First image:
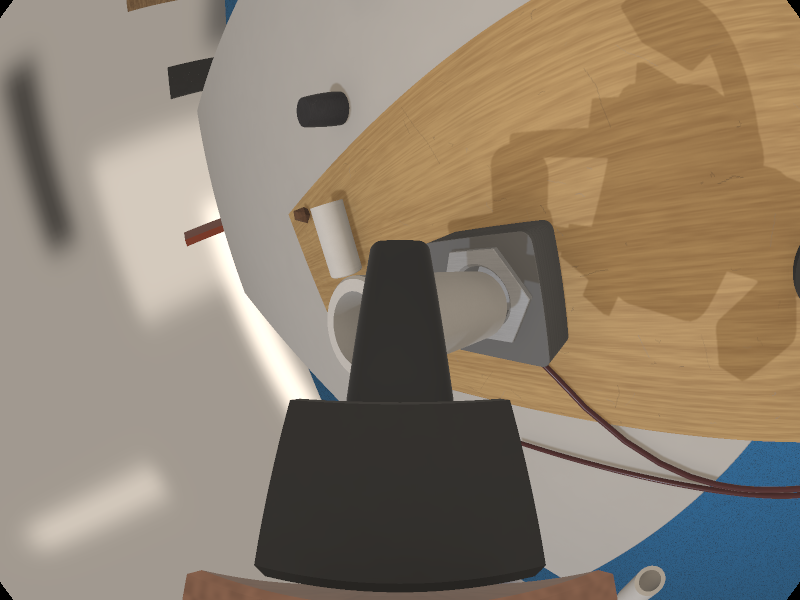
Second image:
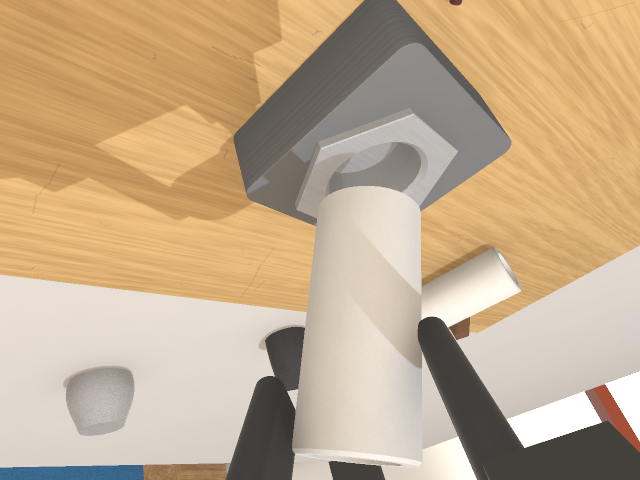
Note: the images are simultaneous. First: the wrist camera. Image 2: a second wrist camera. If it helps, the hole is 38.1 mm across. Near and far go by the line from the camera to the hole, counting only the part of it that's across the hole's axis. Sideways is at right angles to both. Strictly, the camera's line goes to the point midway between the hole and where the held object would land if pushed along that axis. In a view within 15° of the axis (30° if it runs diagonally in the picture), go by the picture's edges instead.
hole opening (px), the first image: (481, 297)
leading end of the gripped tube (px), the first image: (475, 305)
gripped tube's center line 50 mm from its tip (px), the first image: (414, 318)
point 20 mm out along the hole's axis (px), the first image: (460, 311)
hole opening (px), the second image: (376, 181)
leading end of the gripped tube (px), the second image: (368, 214)
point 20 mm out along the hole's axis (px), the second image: (394, 221)
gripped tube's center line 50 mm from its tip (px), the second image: (361, 353)
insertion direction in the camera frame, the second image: [-0.26, -0.81, 0.52]
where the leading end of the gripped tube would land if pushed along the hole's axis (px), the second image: (353, 177)
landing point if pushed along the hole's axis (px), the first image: (494, 292)
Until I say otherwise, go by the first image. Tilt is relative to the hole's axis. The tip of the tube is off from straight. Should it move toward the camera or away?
toward
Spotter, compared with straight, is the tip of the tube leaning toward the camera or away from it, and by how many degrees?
Away from the camera, 18°
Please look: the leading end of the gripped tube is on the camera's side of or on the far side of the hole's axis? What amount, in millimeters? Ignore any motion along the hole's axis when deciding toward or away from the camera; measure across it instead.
camera's side, 11.3 mm
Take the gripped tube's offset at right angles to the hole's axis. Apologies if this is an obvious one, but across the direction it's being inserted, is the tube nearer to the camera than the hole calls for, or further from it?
nearer
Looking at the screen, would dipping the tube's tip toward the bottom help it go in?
No
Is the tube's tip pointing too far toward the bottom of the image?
Yes
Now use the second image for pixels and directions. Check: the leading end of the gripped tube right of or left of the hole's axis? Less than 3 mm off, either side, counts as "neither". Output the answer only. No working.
left
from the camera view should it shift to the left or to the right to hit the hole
to the right
